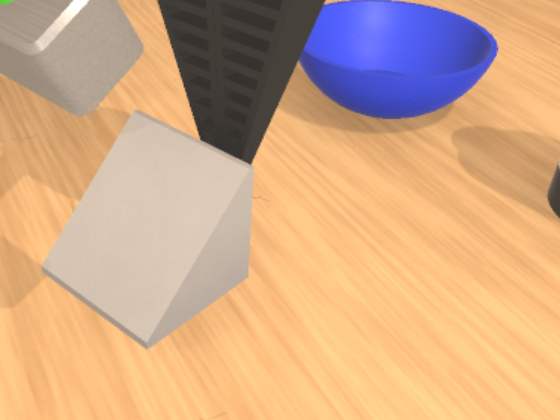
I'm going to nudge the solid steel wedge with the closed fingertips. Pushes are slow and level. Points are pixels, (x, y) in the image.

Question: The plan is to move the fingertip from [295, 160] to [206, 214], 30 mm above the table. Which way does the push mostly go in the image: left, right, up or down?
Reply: left

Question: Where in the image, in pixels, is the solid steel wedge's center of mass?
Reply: [158, 230]

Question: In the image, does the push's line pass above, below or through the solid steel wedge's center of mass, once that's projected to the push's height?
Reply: Below it

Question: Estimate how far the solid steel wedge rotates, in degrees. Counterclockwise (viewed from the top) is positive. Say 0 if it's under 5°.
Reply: -23
